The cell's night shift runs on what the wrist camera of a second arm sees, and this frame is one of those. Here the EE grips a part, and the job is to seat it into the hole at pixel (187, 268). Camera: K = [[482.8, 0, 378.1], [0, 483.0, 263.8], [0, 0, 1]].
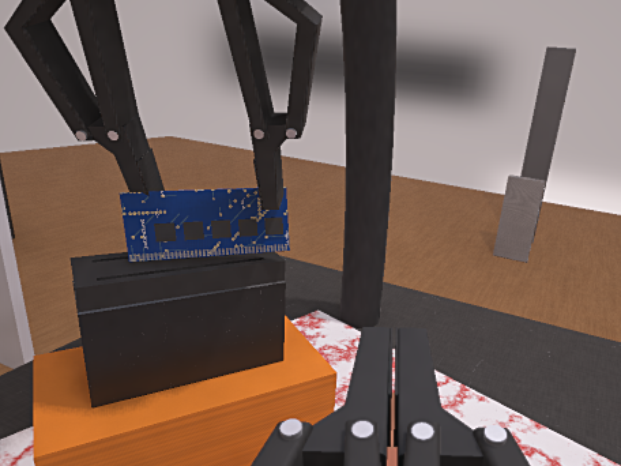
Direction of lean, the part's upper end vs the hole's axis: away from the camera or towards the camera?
Away
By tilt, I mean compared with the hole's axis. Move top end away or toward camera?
toward
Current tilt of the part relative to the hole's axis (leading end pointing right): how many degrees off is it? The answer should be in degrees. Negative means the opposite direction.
3
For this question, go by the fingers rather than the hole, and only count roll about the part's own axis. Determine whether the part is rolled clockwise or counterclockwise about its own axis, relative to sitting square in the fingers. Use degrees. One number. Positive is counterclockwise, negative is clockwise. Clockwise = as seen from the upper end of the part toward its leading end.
17
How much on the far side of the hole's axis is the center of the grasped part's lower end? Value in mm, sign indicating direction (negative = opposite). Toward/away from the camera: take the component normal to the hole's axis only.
3.0
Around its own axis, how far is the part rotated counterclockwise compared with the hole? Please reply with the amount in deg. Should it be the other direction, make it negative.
-17
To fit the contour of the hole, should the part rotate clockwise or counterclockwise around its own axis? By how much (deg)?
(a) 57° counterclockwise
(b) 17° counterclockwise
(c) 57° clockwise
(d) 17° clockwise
b
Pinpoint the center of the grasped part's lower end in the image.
[213, 255]
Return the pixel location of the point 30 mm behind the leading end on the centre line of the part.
[207, 201]
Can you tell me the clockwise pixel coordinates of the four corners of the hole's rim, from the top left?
[97, 278], [262, 257], [264, 259], [97, 280]
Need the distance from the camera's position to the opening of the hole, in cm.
27.9 cm
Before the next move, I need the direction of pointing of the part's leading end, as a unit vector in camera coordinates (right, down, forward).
[0.01, 0.97, 0.25]
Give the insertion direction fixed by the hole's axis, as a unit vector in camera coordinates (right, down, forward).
[-0.09, 0.93, 0.37]
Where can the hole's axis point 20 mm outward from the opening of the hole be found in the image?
[185, 232]
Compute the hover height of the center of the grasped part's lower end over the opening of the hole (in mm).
5.3 mm
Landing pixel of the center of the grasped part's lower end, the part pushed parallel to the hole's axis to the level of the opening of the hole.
[213, 264]
